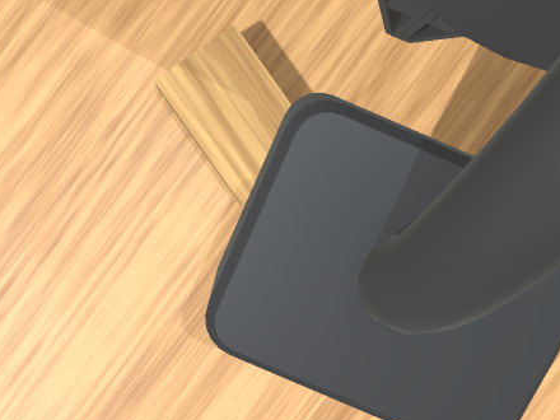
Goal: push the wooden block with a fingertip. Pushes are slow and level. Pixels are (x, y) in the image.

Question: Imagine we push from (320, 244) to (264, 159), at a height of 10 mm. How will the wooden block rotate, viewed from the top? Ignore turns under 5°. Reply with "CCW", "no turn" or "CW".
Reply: no turn
